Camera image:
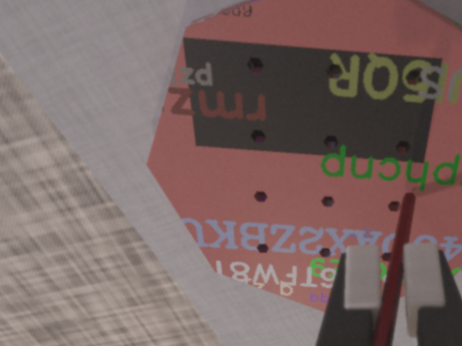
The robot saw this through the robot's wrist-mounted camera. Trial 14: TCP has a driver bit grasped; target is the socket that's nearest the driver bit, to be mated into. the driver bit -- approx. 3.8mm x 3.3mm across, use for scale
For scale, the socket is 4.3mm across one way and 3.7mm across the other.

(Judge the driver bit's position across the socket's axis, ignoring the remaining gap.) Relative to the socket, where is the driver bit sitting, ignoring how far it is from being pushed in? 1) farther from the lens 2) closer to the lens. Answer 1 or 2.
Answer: 2
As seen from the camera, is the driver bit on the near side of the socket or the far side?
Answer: near
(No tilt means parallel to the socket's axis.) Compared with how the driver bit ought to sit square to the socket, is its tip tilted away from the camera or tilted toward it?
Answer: Away from the camera
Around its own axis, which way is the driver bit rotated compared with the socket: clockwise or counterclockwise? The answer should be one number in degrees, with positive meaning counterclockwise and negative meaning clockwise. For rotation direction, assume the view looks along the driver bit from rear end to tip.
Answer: 7.8
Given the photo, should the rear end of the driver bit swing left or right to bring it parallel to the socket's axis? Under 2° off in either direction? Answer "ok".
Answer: right
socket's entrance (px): x=394, y=206
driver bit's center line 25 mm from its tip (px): x=401, y=238
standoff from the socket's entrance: 0.21 cm
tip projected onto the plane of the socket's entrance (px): x=409, y=193
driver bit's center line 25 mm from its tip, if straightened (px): x=416, y=249
